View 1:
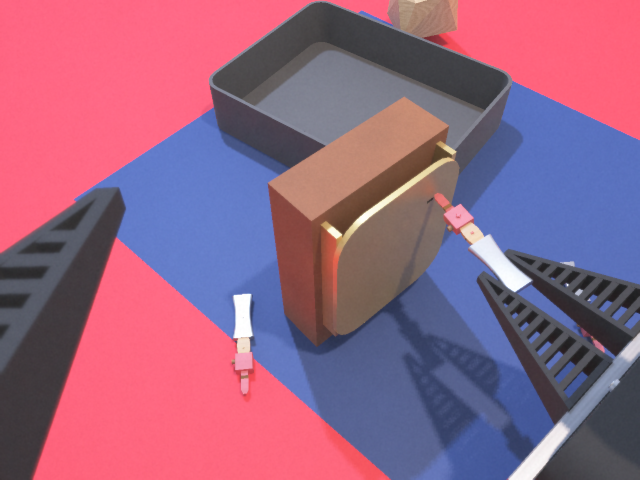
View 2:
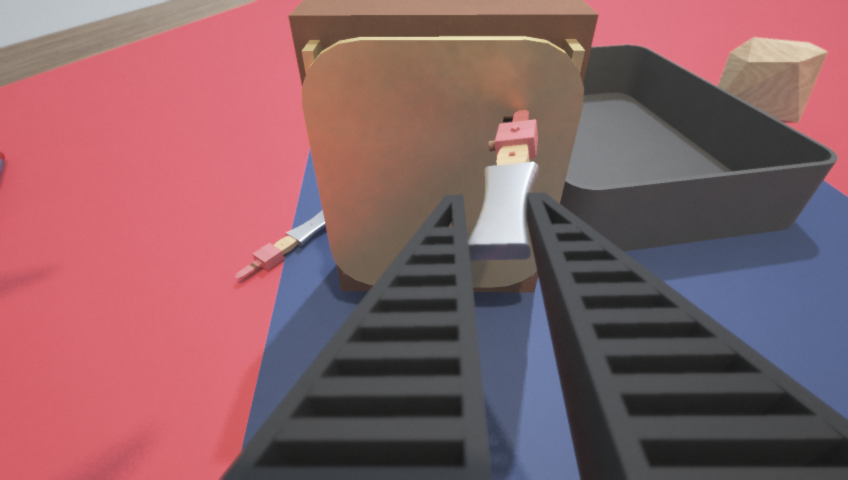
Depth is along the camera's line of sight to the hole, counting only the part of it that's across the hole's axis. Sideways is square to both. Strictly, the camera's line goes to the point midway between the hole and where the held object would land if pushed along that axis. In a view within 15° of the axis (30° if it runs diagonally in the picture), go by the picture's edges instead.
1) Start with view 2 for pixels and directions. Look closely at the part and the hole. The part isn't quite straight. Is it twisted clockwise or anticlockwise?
anticlockwise
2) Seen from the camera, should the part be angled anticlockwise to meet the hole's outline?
No
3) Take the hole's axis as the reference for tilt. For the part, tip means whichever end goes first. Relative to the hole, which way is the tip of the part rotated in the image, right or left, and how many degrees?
Right, 11.9 degrees
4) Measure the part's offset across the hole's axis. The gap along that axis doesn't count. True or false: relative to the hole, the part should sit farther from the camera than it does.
True
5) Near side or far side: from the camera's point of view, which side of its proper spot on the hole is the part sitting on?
Near side
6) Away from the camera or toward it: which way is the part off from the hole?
toward
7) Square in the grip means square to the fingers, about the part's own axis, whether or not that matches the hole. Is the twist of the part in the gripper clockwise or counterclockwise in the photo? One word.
counterclockwise
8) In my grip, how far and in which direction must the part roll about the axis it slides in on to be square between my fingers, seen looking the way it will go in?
11.4° clockwise
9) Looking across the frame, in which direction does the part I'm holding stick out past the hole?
To the right.
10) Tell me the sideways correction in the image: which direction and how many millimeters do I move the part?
Left, 3.6 mm
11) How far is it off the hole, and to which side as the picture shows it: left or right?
3.6 mm to the right
